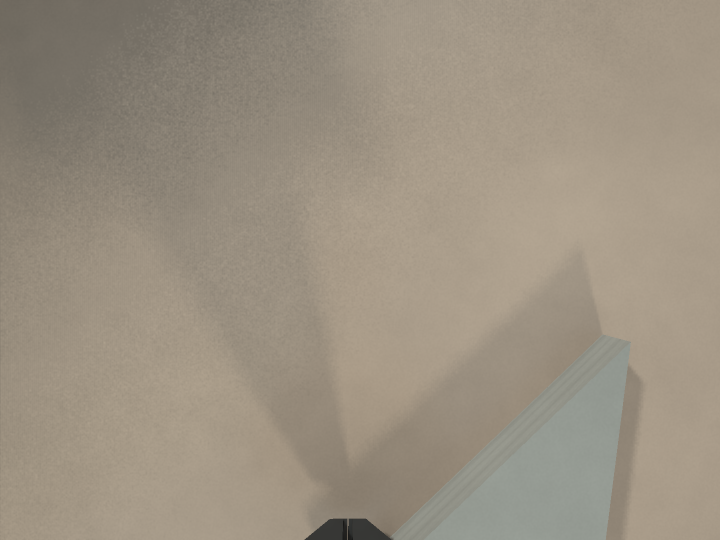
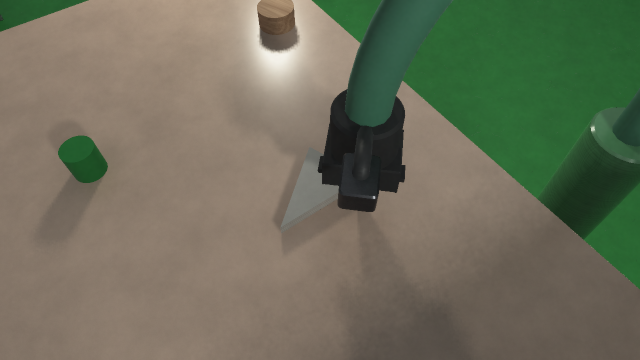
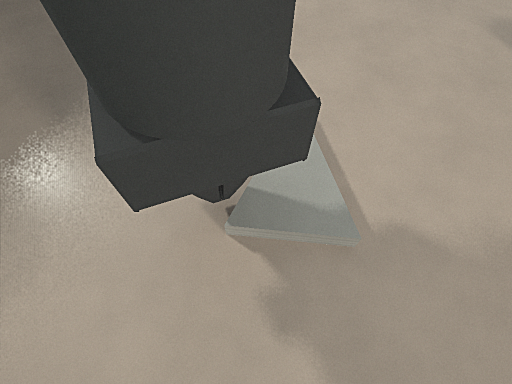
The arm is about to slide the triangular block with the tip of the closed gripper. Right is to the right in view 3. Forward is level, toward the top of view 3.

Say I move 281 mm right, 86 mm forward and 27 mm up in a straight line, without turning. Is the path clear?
No.
